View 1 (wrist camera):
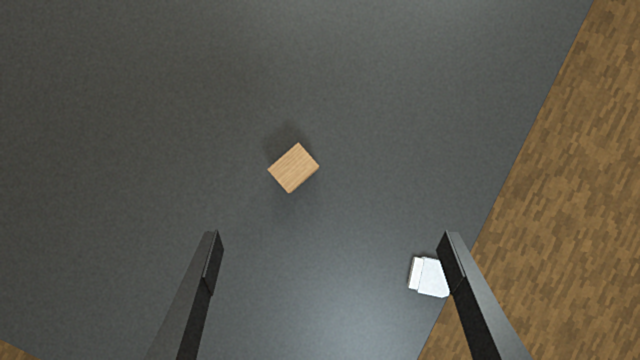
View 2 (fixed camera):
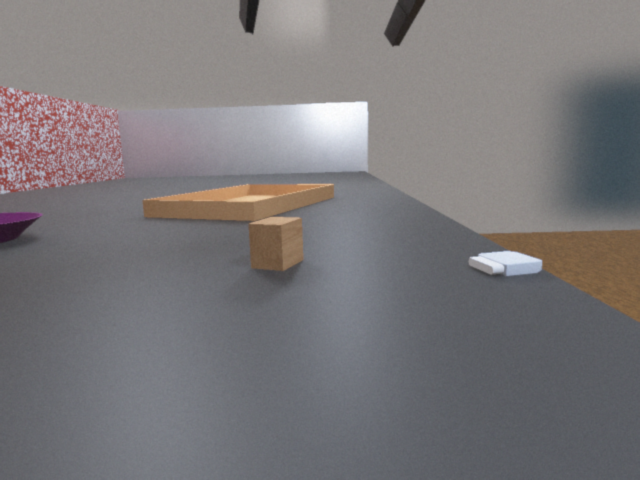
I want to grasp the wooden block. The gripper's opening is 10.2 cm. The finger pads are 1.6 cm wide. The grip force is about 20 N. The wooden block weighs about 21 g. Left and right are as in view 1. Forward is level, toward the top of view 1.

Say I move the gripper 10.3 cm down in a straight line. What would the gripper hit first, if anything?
Nothing
